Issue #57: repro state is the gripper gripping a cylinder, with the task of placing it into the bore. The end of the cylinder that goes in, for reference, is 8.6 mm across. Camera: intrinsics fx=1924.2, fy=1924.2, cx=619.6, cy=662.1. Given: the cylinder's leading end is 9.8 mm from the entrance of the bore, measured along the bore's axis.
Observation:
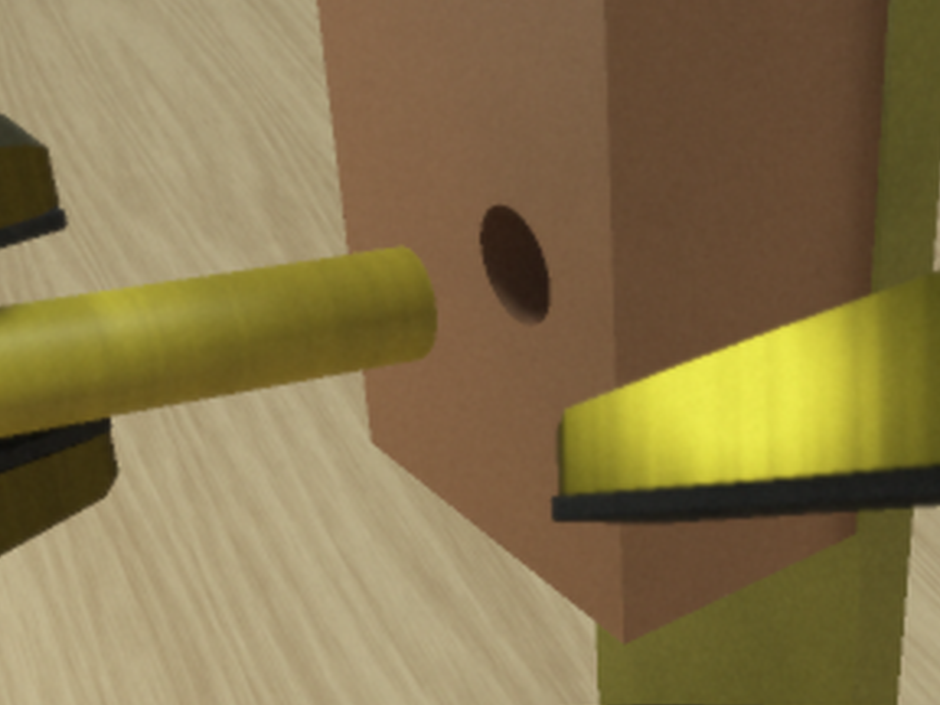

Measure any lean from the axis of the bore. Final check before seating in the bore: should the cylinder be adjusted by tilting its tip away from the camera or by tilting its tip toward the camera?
It should be adjusted by tilting its tip 2° toward the camera.

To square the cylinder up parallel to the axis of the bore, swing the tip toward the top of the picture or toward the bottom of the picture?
Up

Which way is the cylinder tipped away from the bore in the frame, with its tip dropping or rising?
dropping
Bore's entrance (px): (514, 266)
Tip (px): (409, 303)
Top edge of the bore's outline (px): (493, 205)
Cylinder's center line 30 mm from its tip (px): (22, 368)
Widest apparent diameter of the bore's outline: 126 px
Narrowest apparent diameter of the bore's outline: 59 px
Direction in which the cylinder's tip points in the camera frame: [0.82, -0.24, 0.51]
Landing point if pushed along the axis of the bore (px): (514, 266)
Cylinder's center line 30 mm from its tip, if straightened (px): (40, 434)
